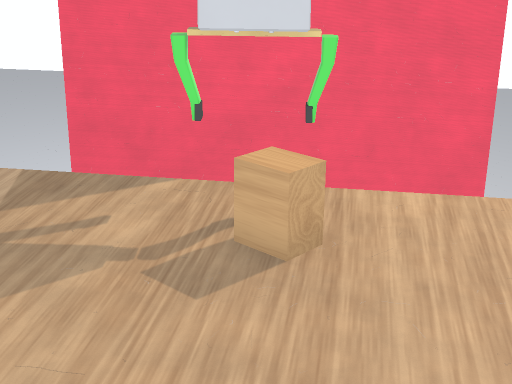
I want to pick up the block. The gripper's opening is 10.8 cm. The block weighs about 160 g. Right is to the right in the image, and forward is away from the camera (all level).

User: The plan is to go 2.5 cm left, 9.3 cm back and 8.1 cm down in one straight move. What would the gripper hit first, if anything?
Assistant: The block
